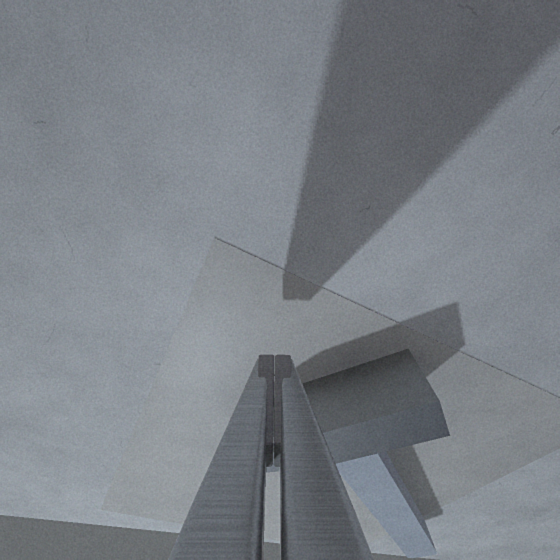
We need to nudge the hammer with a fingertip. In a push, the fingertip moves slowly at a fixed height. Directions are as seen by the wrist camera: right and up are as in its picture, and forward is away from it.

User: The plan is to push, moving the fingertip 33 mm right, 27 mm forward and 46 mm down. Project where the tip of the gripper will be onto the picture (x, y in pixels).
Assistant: (340, 436)

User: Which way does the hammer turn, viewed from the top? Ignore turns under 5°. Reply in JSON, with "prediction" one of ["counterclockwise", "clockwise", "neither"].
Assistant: {"prediction": "neither"}

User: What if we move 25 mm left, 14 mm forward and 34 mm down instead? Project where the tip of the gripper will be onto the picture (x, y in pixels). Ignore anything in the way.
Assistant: (222, 428)
